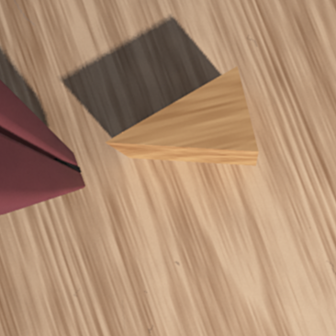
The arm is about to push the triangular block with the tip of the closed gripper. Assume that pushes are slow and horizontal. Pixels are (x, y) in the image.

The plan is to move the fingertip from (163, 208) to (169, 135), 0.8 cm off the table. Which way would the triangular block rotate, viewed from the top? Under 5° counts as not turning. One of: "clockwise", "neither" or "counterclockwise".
clockwise
